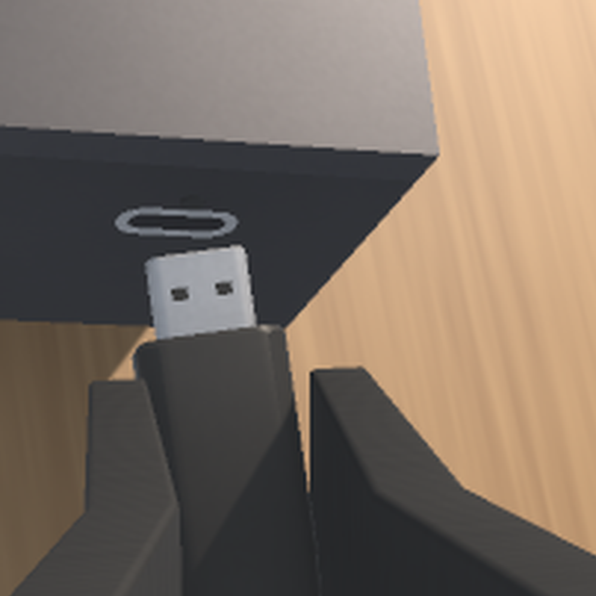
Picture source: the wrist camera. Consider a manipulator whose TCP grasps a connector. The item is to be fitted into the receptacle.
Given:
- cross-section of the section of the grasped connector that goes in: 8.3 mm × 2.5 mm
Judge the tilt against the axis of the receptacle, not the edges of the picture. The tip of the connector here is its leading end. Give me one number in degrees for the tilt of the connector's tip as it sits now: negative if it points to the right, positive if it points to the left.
+3.1°
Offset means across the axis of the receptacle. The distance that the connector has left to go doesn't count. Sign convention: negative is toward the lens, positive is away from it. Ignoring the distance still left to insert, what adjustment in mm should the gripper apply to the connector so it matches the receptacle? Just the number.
4.1
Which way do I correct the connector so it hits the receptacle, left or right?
left
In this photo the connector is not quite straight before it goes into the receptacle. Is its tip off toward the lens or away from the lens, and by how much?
Toward the lens, 16.6°
